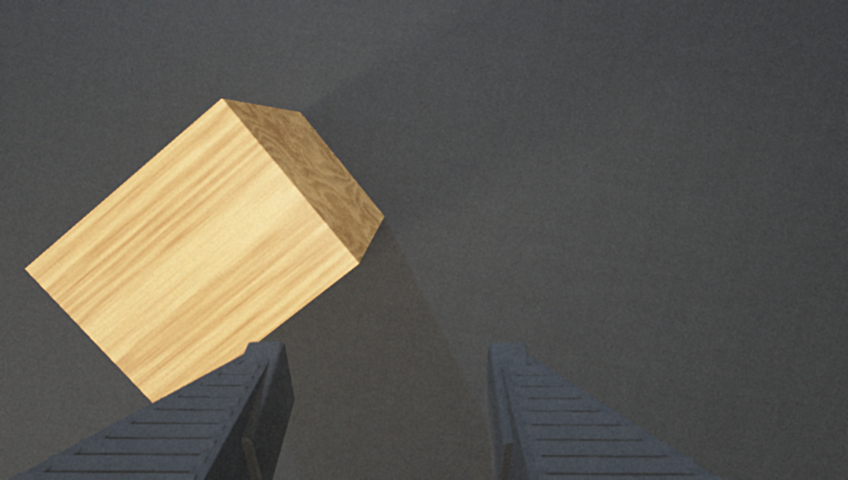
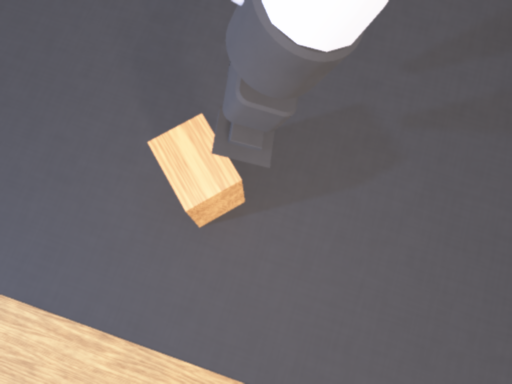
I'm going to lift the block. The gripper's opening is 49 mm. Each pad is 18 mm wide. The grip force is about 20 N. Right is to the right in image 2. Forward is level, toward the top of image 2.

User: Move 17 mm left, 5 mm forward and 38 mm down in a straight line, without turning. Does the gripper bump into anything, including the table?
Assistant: Yes
